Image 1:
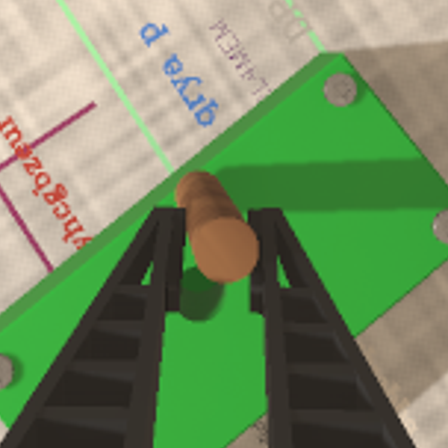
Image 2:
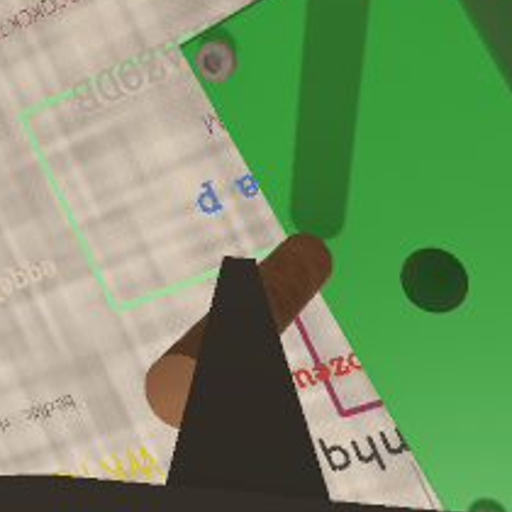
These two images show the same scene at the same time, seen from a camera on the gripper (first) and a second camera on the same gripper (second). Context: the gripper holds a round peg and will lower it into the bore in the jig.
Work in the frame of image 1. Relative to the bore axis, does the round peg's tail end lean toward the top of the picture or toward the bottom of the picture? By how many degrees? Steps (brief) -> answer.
Tip at [199, 194]
50 mm back along its center line: [223, 244]
If it were straight, that would be at [202, 240]
The difference has a component of 4.4 px toward the bottom of the picture
At about 6.63 px/mm, that's 4.4 / 6.63 = 0.7 mm
Its tail end leans asin(0.7 / 50) = 1° that way, so its tip points toward the top of the picture
So: 1° down
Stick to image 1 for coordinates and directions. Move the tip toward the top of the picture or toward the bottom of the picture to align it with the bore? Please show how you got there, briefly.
Tip at [199, 194], bore at [199, 294]
Gap along the axis ≈ 5.0 mm
Pushed straight in, it lands at [198, 191]
Its miss has a component of 102.7 px toward the top of the picture
Scale that way ≈ 4.95 px/mm
Offset = 102.7 / 4.95 = 20.7 mm
So: down
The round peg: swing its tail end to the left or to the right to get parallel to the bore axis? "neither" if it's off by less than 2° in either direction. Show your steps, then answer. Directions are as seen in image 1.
Tip at [199, 194]
50 mm back along its center line: [223, 244]
If it were straight, that would be at [202, 240]
The difference has a component of 21.5 px to the right
At about 6.47 px/mm, that's 21.5 / 6.47 = 3.3 mm
Its tail end leans asin(3.3 / 50) = 4° that way, so its tip points to the left
So: left
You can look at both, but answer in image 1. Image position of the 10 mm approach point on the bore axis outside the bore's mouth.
[199, 306]
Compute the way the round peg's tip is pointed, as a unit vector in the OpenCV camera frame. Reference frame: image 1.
[-0.10, 0.06, 0.99]
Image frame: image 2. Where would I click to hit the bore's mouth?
[434, 280]
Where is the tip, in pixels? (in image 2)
[304, 261]
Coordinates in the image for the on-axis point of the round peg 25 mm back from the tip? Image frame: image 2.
[256, 312]
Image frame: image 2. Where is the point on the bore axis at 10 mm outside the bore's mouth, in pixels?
[420, 304]
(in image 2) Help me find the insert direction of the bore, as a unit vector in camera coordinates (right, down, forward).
[0.35, -0.18, 0.92]
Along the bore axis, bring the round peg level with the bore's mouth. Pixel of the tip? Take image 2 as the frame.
[313, 250]
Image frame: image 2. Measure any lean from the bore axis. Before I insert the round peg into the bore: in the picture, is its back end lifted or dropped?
Lifted
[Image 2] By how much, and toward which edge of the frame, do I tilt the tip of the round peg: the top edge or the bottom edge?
4° toward the top edge
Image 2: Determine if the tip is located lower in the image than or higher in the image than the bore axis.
higher
